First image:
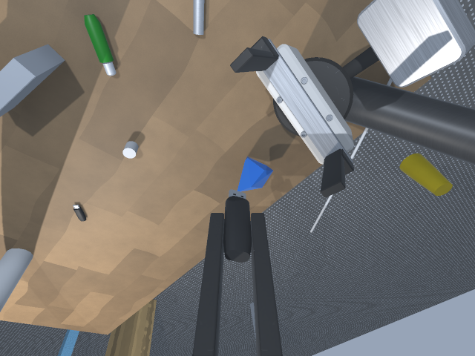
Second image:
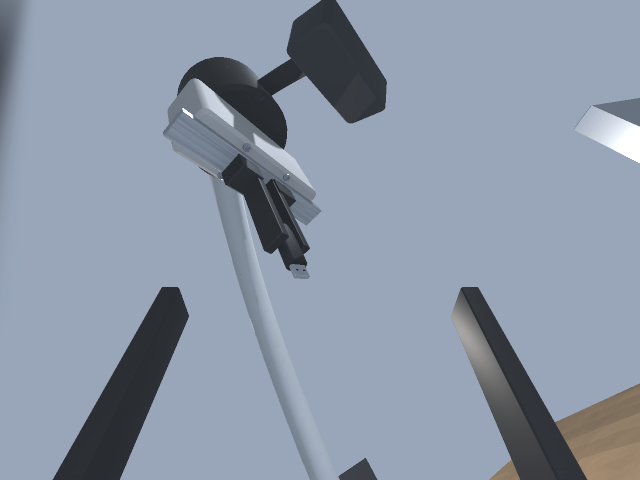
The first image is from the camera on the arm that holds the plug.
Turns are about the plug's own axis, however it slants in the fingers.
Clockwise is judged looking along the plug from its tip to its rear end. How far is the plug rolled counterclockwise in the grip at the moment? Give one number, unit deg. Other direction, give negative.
20.1
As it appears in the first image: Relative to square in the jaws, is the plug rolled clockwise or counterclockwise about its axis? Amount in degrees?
clockwise, 20.1°
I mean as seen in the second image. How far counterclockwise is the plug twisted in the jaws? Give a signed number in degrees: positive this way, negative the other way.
20.1
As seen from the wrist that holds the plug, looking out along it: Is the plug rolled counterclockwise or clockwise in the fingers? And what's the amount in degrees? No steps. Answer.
clockwise, 20.1°
